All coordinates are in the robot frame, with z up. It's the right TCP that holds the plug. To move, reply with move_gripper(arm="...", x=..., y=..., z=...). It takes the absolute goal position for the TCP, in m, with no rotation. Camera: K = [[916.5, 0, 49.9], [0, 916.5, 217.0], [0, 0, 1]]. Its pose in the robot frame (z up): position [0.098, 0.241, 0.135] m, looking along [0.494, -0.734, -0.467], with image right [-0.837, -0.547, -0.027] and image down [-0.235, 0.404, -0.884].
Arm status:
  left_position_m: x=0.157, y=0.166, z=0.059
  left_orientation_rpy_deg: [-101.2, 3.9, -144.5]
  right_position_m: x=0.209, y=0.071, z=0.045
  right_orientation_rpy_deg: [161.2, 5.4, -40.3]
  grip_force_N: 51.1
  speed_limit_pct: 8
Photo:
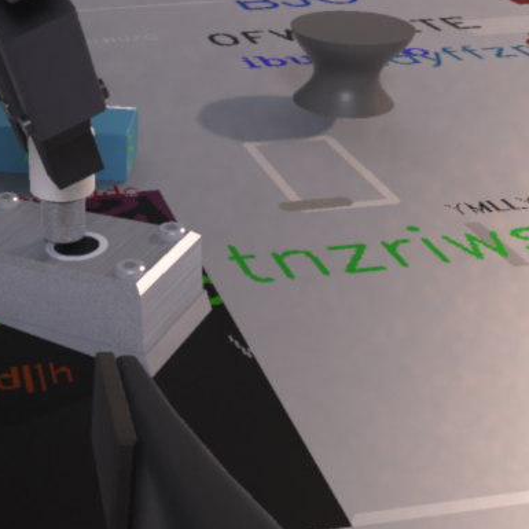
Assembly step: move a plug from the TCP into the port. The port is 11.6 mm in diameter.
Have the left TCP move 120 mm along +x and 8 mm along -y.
move_gripper(arm="left", x=0.277, y=0.158, z=0.059)
